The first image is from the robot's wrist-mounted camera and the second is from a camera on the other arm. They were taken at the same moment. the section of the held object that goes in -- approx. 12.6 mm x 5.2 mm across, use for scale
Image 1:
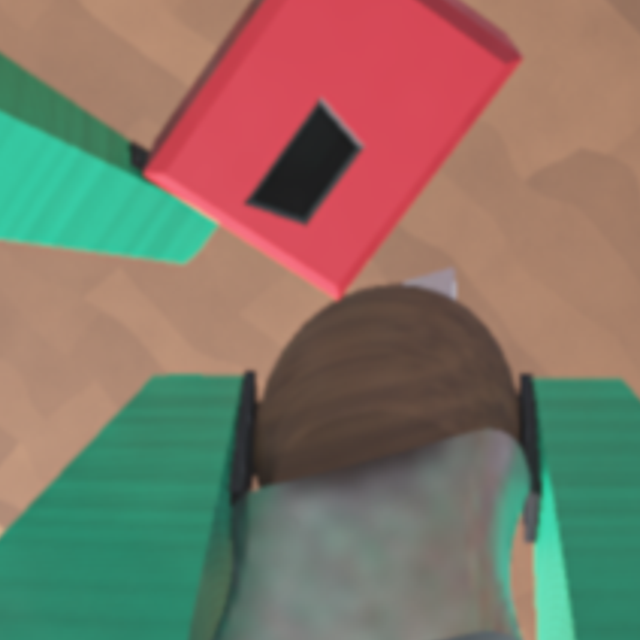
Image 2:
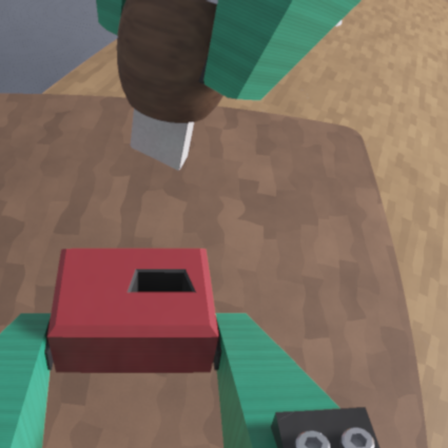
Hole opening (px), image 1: (308, 169)
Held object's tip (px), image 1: (402, 305)
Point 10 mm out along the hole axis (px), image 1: (310, 196)
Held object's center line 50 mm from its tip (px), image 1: (365, 595)
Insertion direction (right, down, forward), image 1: [-0.05, -0.40, 0.92]
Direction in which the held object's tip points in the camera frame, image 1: [0.09, -0.41, 0.91]
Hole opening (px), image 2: (161, 280)
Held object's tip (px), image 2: (160, 153)
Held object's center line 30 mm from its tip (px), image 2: (180, 24)
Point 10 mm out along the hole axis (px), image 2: (162, 248)
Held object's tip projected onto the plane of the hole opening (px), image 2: (157, 250)
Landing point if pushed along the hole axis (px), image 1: (383, 213)

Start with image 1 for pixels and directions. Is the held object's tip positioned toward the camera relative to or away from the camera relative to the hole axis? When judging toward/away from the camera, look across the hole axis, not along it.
Away

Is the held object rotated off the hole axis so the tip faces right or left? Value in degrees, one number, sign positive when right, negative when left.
+8

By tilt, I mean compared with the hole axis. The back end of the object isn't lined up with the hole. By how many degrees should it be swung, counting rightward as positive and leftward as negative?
+8°

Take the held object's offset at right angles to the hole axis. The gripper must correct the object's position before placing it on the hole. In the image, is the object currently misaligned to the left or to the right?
To the right

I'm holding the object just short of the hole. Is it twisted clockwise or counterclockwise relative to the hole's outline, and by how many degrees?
Clockwise, 35 degrees.

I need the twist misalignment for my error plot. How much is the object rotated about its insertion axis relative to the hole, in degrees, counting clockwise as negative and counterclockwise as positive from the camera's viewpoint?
-35°

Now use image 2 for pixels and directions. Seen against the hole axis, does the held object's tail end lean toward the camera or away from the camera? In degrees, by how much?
Toward, 6°

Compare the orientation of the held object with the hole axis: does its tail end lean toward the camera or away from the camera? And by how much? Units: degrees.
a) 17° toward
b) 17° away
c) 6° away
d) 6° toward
d
